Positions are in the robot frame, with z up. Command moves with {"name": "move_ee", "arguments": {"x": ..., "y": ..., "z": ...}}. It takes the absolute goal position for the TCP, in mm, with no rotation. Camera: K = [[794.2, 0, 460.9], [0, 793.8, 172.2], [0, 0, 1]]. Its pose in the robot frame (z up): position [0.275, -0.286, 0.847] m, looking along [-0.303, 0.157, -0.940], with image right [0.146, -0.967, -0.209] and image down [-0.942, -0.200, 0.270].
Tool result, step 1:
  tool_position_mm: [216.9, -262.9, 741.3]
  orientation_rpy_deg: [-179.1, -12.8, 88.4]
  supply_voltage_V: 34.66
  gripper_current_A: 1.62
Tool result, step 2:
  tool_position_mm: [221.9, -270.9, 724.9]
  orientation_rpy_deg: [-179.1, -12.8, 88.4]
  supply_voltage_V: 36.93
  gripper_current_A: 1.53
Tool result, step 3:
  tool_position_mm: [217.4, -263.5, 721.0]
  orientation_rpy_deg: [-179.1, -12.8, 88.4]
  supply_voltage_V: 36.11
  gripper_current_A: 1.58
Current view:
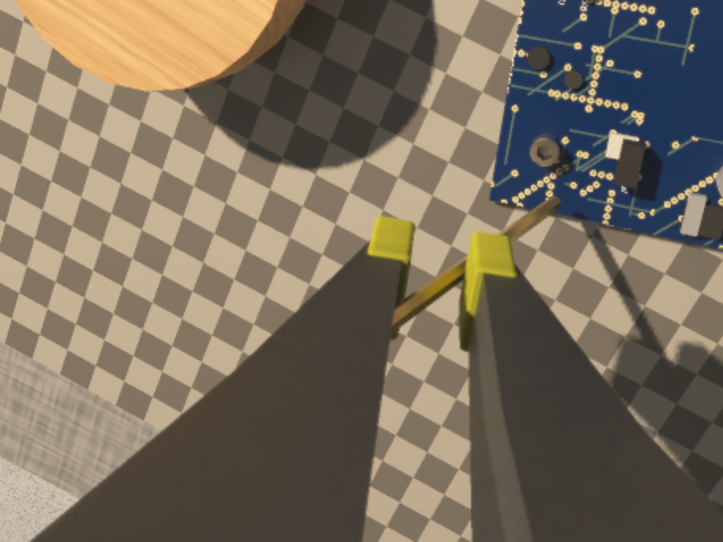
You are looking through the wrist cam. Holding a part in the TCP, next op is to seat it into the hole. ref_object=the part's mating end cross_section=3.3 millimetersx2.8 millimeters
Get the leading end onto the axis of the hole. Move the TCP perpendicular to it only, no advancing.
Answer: {"name": "move_ee", "arguments": {"x": 227.8, "y": -258.9, "z": 721.0}}

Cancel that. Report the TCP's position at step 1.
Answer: [216.9, -262.9, 741.3]

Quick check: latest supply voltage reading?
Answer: 36.11 V

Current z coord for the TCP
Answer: 721.0 mm
